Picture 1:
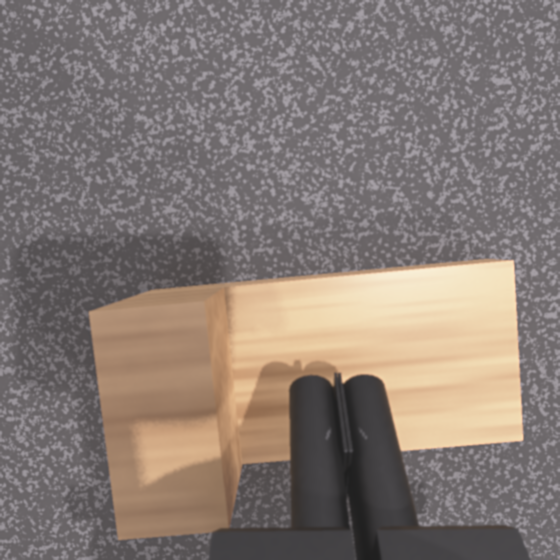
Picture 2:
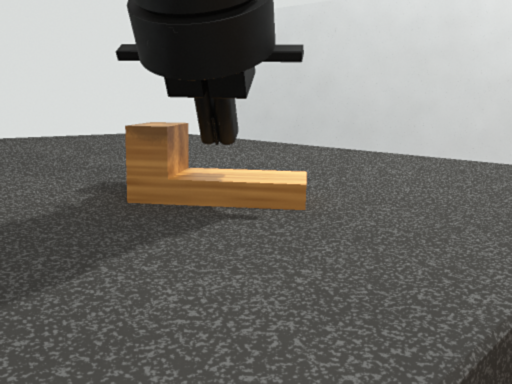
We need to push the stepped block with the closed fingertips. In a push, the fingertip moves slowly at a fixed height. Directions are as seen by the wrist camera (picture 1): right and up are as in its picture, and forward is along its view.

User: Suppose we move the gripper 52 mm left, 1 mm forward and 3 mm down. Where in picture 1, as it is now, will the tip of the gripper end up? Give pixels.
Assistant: (96, 414)

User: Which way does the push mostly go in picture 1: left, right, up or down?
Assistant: left

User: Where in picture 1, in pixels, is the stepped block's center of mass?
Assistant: (284, 372)

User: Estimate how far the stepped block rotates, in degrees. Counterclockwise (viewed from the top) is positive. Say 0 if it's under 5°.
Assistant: 0

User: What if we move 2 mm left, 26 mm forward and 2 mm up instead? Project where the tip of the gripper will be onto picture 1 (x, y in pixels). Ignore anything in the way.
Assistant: (314, 368)

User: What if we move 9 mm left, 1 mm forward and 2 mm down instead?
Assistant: (292, 412)
